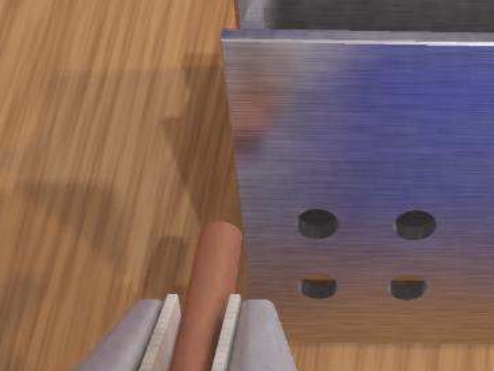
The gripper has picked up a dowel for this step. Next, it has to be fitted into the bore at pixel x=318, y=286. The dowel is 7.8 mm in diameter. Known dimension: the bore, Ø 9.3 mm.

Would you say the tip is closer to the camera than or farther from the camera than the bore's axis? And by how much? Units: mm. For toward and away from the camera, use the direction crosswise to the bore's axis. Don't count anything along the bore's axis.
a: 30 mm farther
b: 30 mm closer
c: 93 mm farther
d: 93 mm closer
b
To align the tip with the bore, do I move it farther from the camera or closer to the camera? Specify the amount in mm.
Farther, 30 mm
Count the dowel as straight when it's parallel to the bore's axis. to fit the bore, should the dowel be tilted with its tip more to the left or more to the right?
right
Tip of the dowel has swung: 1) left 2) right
1
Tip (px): (221, 233)
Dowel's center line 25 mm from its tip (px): (198, 361)
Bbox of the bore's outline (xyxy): [298, 274, 337, 298]
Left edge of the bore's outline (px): (298, 284)
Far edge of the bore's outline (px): (315, 298)
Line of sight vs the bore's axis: 53.2°
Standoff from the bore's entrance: 13 mm
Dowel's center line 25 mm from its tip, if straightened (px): (192, 361)
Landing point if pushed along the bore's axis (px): (232, 184)
